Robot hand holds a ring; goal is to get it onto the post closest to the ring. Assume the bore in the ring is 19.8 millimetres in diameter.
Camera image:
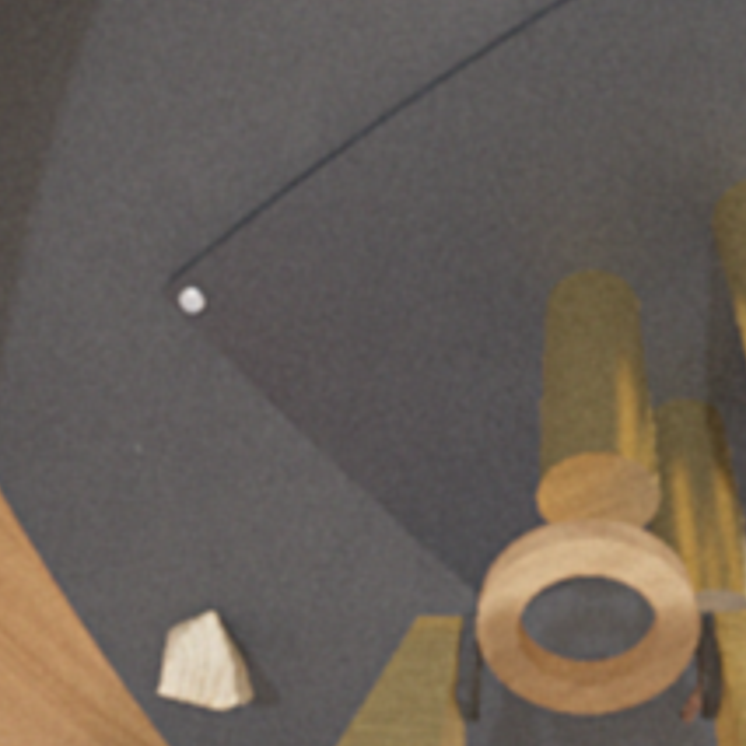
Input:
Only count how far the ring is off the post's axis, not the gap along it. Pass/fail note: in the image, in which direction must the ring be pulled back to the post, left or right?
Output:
Right
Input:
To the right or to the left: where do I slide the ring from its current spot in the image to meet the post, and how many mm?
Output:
To the right, 2 mm
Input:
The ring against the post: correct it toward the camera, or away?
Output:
toward the camera
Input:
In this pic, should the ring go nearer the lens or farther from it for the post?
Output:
Nearer
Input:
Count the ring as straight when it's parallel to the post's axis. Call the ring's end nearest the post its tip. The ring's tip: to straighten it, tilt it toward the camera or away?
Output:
Toward, by 14.8°.
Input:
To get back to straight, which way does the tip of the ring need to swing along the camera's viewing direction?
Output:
Toward the camera
